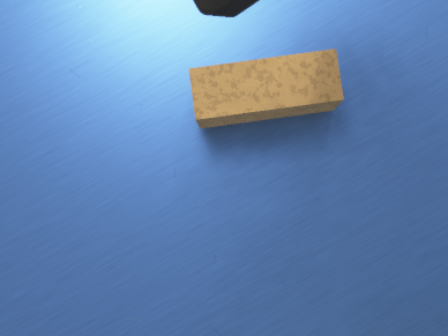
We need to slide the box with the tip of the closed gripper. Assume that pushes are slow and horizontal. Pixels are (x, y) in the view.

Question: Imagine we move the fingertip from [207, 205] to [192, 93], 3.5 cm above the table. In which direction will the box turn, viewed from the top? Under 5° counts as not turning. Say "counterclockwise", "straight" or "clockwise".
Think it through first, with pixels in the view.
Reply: In the view, it goes mostly up.
The center of mass is at [264, 90]. Projected to the push's height, it's at [265, 86].
The push's line passes left of the center of mass.
Pushing up, left of the center of mass, turns it clockwise.
Answer: clockwise
